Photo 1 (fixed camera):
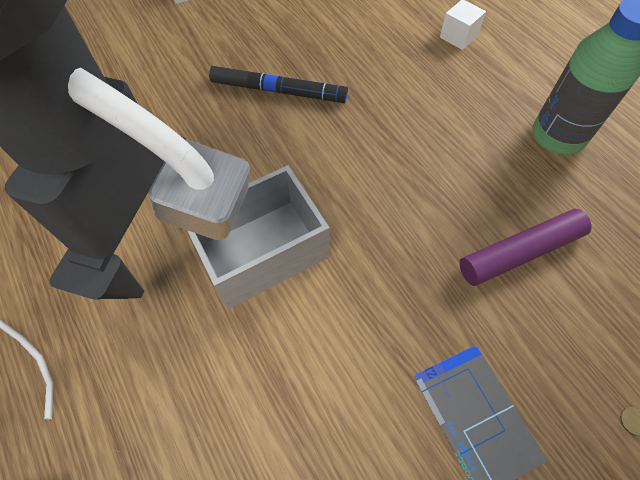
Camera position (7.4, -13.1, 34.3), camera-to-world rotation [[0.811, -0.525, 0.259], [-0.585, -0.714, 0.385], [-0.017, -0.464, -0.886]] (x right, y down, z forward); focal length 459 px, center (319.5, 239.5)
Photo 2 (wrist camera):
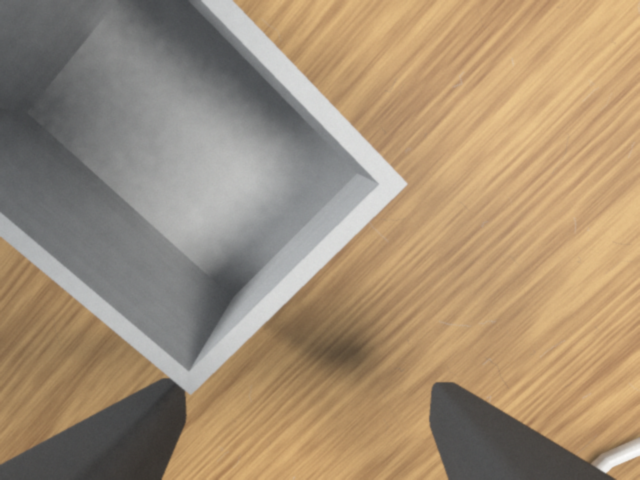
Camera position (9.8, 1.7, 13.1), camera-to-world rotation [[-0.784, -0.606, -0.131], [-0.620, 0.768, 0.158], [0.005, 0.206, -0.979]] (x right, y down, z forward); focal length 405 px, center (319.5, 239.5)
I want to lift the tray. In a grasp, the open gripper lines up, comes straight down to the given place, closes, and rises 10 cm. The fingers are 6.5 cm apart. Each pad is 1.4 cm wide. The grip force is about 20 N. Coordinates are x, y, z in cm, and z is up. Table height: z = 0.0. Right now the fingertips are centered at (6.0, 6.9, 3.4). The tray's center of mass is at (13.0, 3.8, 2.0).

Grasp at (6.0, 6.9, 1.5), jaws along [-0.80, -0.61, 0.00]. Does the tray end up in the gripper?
No.
